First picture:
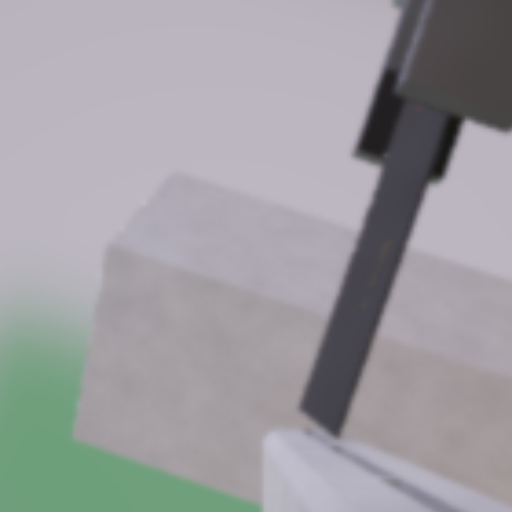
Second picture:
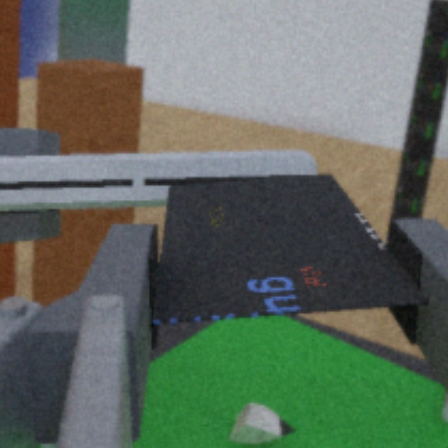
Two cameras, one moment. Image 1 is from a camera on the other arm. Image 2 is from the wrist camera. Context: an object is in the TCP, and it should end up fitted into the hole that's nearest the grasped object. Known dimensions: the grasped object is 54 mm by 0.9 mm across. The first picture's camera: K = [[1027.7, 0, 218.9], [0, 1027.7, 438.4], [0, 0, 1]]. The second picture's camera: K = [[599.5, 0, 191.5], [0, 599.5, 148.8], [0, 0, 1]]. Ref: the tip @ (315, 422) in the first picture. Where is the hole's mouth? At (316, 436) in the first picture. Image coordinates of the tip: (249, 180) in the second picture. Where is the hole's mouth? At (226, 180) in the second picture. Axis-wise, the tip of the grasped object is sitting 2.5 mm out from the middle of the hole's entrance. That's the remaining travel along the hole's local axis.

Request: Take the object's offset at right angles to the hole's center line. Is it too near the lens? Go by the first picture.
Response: No
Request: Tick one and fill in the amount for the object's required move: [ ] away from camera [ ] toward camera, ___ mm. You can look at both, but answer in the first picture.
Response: Toward camera, 7.6 mm
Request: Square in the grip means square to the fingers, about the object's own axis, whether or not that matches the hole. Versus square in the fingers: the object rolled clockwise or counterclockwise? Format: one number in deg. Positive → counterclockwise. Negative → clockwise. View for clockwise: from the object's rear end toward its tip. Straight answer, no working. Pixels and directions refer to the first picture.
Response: +4
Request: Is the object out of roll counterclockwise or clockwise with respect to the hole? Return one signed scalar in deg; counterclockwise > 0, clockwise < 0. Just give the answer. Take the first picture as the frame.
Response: +4
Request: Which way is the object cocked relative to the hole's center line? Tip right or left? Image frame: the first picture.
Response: Left
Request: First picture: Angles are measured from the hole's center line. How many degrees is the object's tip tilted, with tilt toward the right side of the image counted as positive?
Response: -19°
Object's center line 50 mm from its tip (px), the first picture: (397, 188)
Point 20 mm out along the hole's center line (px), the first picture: (317, 335)
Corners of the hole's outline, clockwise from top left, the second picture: (143, 178), (307, 174), (308, 181), (143, 186)
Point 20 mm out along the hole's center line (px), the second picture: (232, 178)
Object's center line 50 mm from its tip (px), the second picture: (267, 240)
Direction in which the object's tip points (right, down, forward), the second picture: [0.00, -0.25, 0.97]
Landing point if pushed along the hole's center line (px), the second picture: (248, 181)
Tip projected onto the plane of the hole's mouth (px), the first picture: (315, 434)
